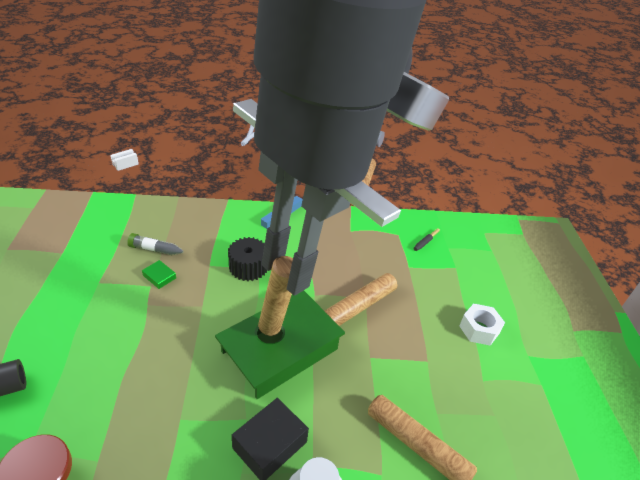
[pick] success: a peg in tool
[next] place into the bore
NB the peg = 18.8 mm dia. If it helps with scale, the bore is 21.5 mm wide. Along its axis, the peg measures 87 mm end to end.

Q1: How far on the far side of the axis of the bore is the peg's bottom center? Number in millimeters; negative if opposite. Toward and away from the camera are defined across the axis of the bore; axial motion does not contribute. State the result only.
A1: 0
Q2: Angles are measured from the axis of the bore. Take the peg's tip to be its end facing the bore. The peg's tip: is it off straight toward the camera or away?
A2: Away, by 9°.
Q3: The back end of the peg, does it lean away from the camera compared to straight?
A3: No
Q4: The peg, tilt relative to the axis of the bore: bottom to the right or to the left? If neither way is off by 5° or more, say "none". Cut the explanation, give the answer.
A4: left
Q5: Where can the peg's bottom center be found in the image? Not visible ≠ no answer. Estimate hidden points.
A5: [269, 326]
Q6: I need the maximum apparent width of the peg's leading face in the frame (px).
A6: 18 px
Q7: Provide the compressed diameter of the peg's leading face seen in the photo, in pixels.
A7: 16 px
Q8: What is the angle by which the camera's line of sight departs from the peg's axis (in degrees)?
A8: 30°
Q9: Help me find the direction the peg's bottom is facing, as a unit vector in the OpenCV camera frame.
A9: [-0.21, 0.62, 0.75]
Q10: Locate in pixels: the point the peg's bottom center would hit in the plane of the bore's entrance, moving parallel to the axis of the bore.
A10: [269, 332]
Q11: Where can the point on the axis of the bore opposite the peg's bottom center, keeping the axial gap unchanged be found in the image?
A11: [270, 326]
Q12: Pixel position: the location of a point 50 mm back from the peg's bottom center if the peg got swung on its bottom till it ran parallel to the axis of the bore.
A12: [270, 284]
